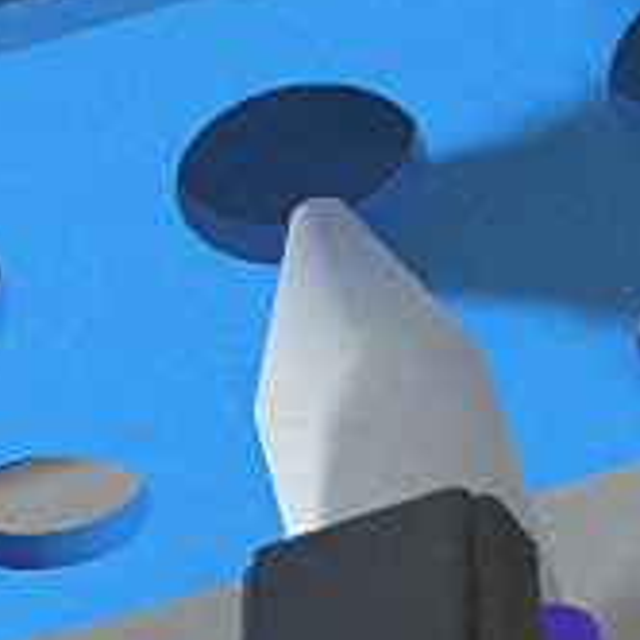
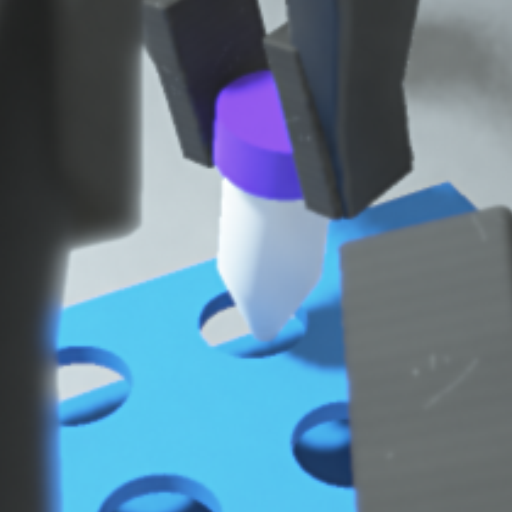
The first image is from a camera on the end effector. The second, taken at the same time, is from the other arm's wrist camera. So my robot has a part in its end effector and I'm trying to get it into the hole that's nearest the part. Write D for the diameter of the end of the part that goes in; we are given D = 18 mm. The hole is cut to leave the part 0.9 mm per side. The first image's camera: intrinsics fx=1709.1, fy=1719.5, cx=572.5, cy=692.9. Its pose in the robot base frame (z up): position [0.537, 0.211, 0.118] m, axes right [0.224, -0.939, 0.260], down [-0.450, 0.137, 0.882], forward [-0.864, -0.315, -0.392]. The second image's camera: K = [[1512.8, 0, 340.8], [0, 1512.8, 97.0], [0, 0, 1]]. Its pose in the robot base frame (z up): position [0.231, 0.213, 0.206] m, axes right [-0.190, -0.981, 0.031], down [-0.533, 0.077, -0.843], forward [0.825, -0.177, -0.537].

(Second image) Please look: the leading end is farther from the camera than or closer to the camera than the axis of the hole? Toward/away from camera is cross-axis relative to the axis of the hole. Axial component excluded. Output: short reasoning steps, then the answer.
The second image: leading end at [264, 332], hole at [253, 321]
The first image: leading end at [319, 215], hole at [304, 179]
Let g be the gap along the axis, d the offset away from the second image's camera, and s the offset to the right in the second image
s ≈ 2.0 mm
In the second image it looks -2.0 mm out along the axis: 0.76 g + 0.66 d = -2.0
In the first image it looks 2.8 mm out along the axis: 0.75 g - 0.6 d + 0.26 s = 2.8
Solving: g = 0.3 mm, d = -3.4 mm
Final answer: closer
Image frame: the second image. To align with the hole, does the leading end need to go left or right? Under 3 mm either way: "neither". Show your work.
Leading end at [264, 332], hole at [253, 321]
Gap along the axis ≈ 0.4 mm
Pushed straight in, it lands at [264, 333]
Its miss has a component of 11.0 px right
Scale that way ≈ 5.62 px/mm
Offset = 11.0 / 5.62 = 2.0 mm
Final answer: neither
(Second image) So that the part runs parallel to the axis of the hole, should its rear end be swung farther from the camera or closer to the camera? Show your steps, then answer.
Leading end at [264, 332]
30 mm back along its center line: [276, 203]
If it were straight, that would be at [265, 195]
The difference has a component of 7.2 px closer to the camera
At about 3.58 px/mm, that's 7.2 / 3.58 = 2.0 mm
Its rear end leans asin(2.0 / 30) = 4° that way, so its leading end points farther from the camera
Final answer: farther
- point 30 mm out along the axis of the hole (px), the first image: [389, 509]
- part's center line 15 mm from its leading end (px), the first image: [367, 377]
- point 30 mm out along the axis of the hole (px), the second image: [253, 185]
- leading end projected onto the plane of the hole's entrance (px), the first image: [318, 211]
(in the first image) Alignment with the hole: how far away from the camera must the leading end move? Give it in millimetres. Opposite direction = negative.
-3.9
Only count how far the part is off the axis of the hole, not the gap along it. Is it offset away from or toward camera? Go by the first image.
Away
